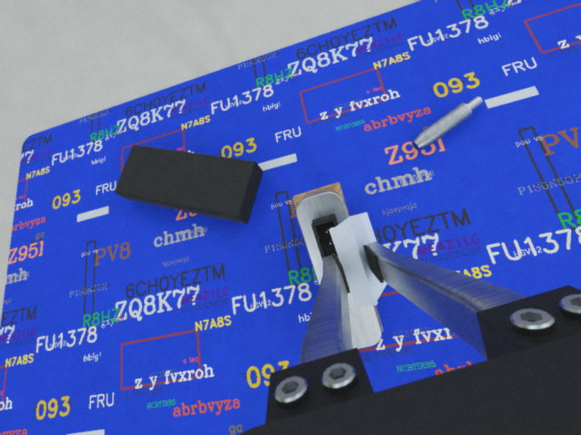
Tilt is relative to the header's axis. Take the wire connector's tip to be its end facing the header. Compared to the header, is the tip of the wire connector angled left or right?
Right.
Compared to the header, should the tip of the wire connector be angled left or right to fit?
Left.
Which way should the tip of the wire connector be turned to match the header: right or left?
Left
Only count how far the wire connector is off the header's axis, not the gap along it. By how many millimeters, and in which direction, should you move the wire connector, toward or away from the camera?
1 mm away from the camera
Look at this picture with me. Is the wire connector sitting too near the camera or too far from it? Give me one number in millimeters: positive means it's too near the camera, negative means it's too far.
+1 mm
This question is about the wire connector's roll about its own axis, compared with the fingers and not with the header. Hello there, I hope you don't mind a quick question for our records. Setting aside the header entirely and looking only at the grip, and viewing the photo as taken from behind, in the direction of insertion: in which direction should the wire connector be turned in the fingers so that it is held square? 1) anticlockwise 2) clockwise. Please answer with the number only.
2
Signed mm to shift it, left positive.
17 mm
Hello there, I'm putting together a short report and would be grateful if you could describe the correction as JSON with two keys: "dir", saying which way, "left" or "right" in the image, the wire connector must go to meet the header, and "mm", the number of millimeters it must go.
{"dir": "left", "mm": 17}
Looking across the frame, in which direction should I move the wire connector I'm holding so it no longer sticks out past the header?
To the left.
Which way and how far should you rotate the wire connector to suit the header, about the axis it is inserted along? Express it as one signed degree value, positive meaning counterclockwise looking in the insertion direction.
-3°
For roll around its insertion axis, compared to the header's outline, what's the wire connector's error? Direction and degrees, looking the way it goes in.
Counterclockwise 3°
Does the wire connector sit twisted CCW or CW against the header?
It sits twisted 3° CCW.
